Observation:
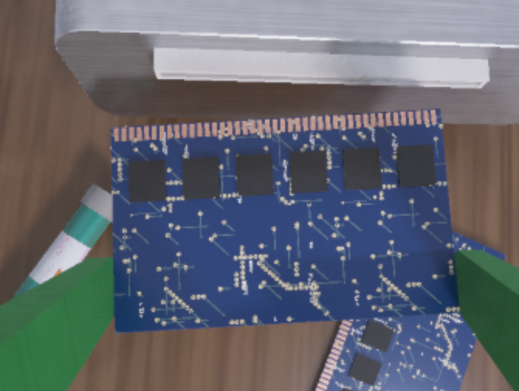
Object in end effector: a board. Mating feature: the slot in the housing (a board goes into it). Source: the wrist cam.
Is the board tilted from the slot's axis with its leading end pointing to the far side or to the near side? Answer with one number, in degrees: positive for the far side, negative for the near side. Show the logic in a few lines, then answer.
If it were straight, the board would be seen about 68° from end-on
It's seen about 68° from end-on
Its tail end leans 68 - 68 = 0°
Answer: 0
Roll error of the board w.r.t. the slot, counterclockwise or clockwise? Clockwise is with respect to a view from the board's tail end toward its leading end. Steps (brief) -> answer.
Across its leading end, its midline runs from [119, 127] to [431, 110]
Matched to the slot, that would run from [114, 121] to [425, 116]
So it's rolled about 6° counterclockwise
Answer: Counterclockwise
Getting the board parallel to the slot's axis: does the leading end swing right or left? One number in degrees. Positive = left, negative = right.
-2
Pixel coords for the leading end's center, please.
[275, 118]
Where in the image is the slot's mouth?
[326, 79]
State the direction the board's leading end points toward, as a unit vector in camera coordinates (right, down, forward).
[-0.06, -0.99, 0.11]
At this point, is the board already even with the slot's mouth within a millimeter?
No
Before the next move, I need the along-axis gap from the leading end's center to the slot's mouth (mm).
11.4 mm
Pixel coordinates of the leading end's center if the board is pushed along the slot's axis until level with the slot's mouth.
[274, 78]
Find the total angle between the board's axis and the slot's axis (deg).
2°
